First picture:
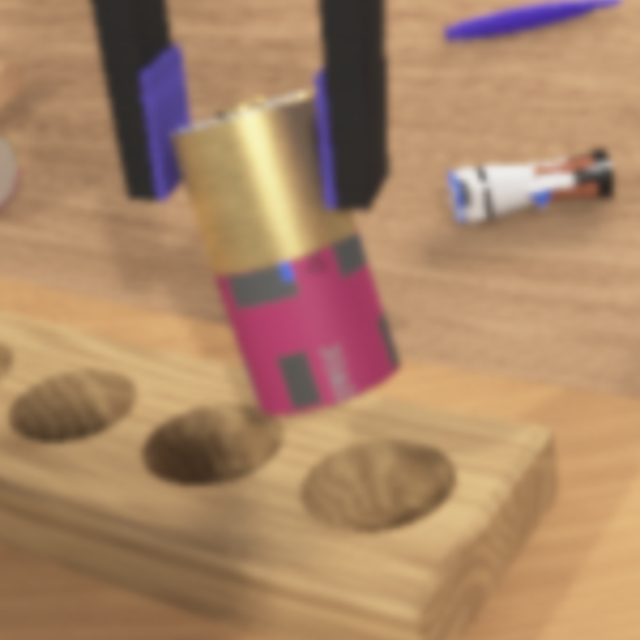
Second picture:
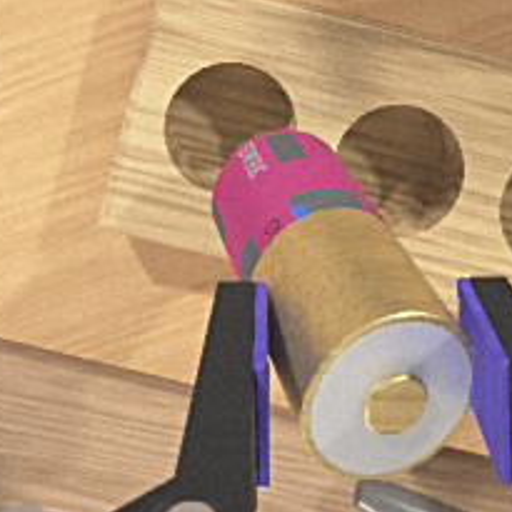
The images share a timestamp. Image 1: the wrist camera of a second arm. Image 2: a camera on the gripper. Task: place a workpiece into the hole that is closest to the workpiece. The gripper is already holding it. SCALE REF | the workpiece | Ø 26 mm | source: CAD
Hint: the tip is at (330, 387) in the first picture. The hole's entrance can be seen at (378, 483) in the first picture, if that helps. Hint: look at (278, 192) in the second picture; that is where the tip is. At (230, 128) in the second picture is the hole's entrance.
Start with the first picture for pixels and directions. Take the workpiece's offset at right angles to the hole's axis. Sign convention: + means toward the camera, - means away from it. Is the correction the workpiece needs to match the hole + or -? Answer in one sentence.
The correction is +.
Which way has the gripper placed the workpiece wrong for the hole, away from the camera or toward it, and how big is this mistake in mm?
Away from the camera, 10.7 mm.
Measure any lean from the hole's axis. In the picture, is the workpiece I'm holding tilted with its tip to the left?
No
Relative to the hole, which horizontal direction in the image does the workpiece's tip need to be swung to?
Left
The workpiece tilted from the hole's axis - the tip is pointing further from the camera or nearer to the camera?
Nearer
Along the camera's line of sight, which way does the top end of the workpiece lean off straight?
Away from the camera
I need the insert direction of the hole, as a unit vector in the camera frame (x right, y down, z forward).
[0.10, 0.94, 0.34]
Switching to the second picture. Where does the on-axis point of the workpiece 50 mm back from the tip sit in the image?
(393, 399)
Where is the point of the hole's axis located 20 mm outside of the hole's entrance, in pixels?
(231, 159)
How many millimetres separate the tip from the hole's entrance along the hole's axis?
14.2 mm
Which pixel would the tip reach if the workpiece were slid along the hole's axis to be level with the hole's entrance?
(273, 168)
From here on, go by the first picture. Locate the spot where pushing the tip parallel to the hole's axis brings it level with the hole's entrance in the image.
(342, 454)
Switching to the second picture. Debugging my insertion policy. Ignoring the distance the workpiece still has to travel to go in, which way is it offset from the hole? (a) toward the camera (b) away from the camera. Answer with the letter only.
b
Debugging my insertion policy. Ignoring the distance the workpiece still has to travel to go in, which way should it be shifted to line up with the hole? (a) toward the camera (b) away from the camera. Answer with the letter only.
a
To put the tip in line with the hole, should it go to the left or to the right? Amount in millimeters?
Left, 7.8 mm
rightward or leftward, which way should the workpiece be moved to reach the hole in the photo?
leftward
